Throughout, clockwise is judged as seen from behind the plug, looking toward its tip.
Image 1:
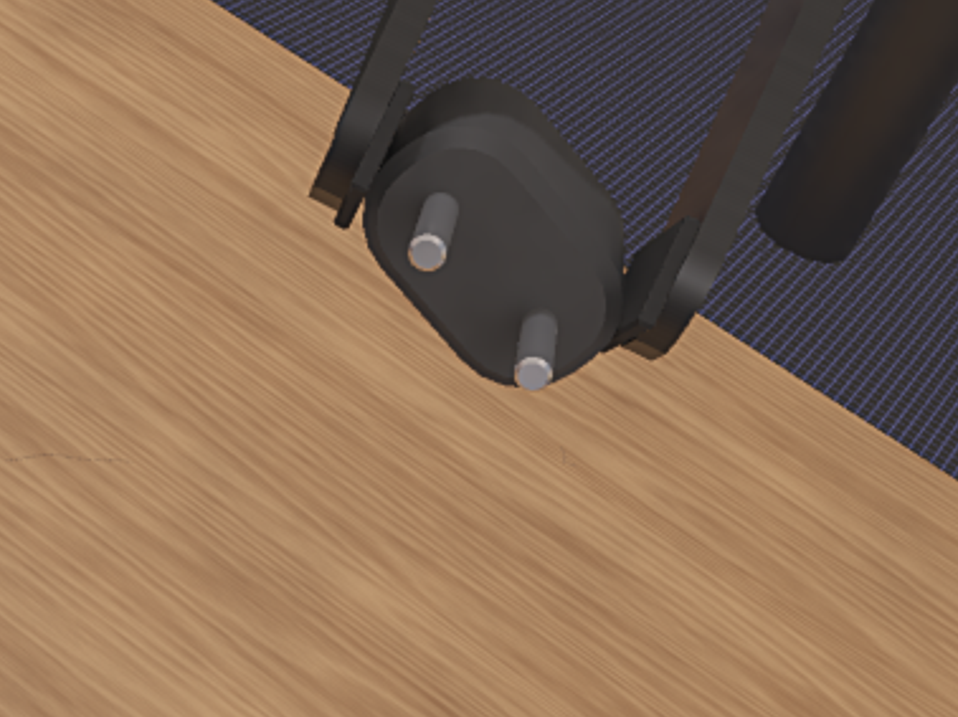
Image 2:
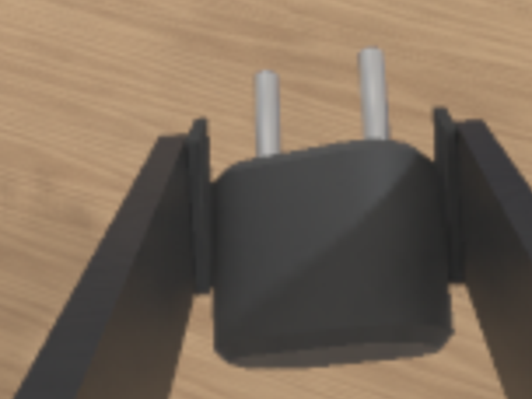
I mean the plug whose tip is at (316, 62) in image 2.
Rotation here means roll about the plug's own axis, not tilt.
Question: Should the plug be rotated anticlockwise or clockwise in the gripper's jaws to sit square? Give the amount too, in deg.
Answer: 24° clockwise
